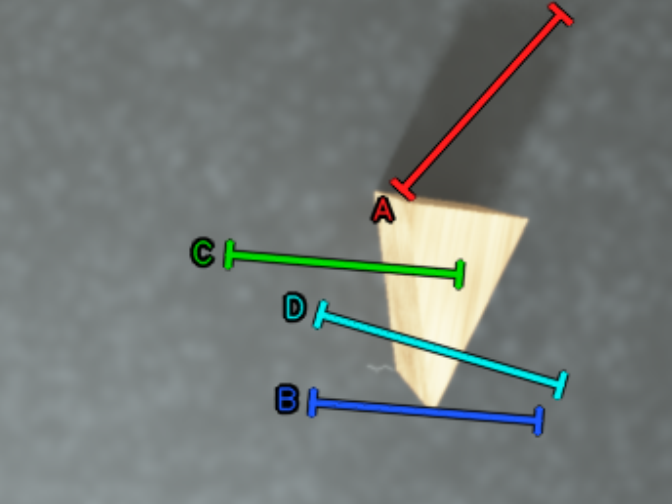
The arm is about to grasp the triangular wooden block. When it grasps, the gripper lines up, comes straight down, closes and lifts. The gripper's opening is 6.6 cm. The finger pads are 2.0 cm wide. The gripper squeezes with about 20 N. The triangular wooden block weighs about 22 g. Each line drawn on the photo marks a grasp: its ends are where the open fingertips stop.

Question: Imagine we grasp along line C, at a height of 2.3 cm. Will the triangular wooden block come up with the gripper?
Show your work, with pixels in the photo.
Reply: Open fingertips: [229, 254] and [459, 274]
Way in: a finger hits the triangular wooden block at [492, 250].
Answer: No
